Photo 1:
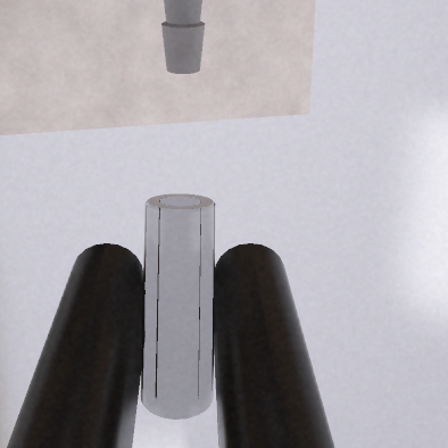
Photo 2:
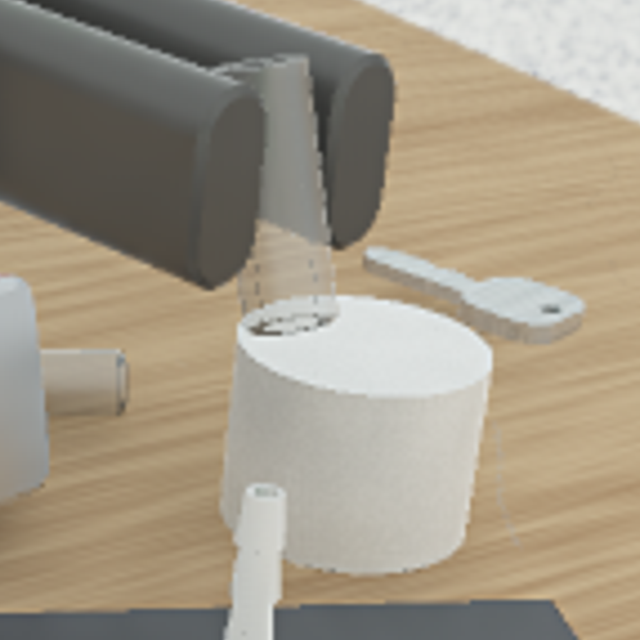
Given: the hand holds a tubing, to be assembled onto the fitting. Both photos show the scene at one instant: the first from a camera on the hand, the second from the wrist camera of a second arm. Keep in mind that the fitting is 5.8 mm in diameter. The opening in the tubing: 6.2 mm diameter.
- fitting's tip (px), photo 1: (183, 69)
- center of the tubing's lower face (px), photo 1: (180, 201)
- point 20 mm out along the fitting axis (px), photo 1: (183, 204)
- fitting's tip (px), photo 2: (265, 492)
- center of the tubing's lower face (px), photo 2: (291, 324)
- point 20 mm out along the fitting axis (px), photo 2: (284, 322)
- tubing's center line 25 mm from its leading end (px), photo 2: (260, 82)
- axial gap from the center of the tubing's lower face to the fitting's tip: 20.3 mm
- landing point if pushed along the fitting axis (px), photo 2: (271, 497)
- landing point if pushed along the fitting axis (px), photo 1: (179, 66)

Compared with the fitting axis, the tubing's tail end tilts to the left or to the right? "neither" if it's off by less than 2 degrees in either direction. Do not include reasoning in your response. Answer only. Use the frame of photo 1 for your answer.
neither

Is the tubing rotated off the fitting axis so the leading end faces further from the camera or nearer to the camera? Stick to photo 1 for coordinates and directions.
further

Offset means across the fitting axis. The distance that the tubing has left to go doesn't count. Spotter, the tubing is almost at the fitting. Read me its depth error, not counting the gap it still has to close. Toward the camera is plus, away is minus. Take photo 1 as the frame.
-1.4 mm

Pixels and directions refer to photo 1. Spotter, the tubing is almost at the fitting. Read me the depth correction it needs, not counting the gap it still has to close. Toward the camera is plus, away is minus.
+1.4 mm
